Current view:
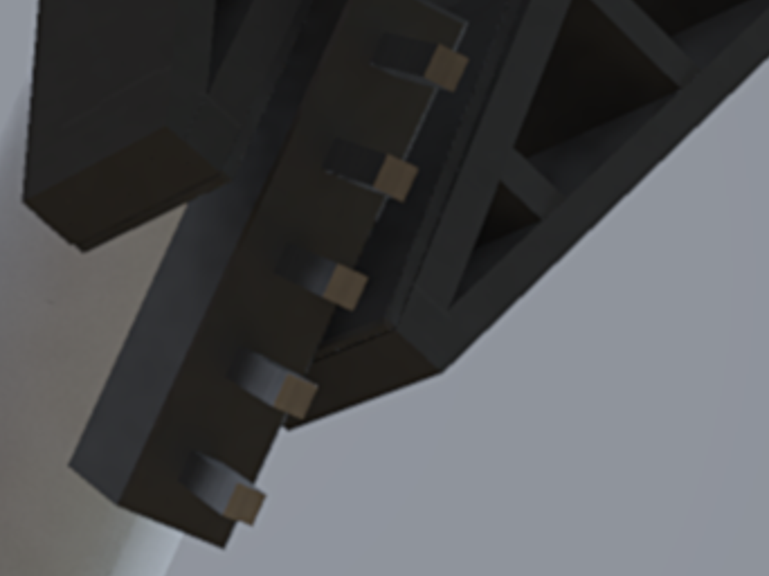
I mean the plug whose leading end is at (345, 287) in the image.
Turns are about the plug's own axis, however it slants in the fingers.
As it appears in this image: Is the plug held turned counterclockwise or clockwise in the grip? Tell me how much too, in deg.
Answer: 16° counterclockwise
